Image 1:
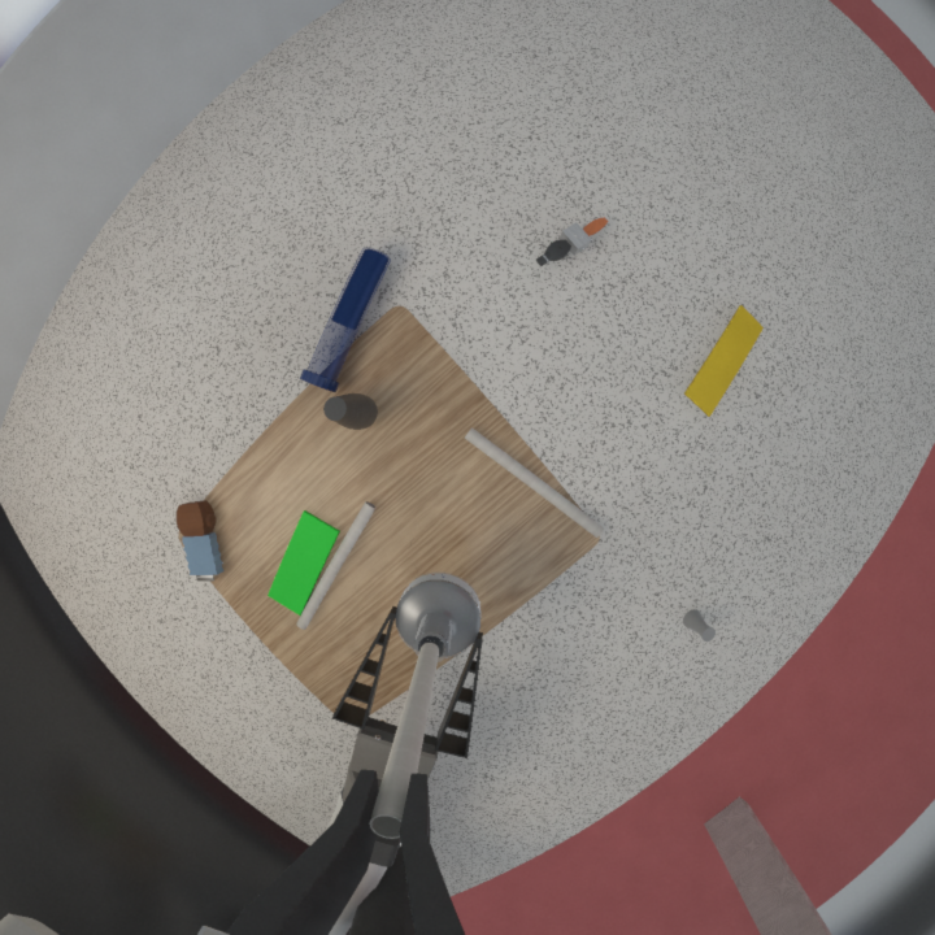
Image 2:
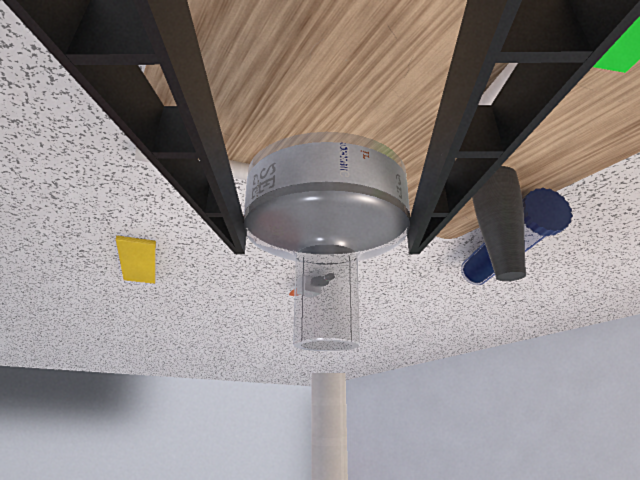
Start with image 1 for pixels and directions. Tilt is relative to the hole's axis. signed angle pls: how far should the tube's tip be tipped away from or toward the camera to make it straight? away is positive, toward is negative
-5°
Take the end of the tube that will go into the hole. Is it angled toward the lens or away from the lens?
Away from the lens
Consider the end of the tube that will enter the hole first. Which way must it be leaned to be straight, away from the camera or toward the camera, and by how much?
Toward the camera, 5°
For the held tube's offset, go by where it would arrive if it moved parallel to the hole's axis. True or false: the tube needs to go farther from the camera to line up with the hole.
True
